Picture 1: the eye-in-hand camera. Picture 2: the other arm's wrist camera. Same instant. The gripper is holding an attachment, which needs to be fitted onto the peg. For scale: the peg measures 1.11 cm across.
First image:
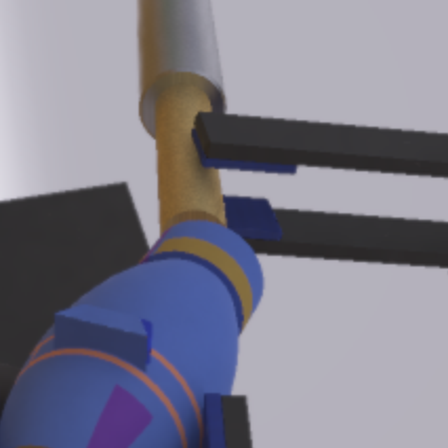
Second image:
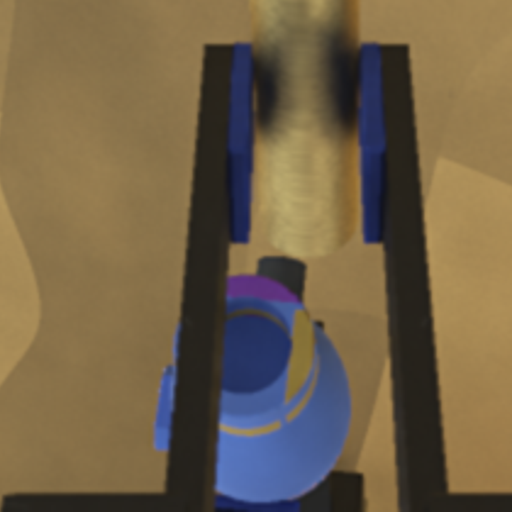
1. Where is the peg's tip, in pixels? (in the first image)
(193, 239)
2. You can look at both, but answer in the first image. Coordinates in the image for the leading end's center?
(207, 273)
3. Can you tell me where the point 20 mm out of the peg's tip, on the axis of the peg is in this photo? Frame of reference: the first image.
(199, 306)
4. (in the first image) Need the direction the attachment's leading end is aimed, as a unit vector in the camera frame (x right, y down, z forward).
[0.38, -0.40, 0.84]
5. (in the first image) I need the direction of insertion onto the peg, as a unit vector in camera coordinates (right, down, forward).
[0.01, -0.45, 0.89]
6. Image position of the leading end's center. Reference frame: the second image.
(244, 344)
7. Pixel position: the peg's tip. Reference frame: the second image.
(309, 217)
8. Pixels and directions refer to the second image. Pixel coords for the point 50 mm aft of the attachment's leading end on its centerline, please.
(269, 430)
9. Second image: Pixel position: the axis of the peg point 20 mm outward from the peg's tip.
(311, 327)
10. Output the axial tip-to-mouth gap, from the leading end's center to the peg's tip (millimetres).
23.9 mm
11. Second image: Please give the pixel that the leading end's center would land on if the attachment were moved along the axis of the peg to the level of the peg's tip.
(236, 214)
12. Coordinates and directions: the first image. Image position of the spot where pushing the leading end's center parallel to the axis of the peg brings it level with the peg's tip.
(199, 195)
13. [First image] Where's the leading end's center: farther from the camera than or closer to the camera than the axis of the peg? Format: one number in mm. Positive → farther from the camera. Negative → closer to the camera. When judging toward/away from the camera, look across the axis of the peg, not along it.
-8.1
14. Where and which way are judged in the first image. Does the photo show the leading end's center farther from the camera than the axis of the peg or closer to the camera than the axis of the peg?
Closer
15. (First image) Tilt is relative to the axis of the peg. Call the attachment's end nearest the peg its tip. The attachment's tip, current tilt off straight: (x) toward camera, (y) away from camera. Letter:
y
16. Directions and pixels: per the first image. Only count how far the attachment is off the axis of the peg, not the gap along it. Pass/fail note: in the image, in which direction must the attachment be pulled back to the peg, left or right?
Left
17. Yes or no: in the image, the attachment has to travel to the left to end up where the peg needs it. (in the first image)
Yes
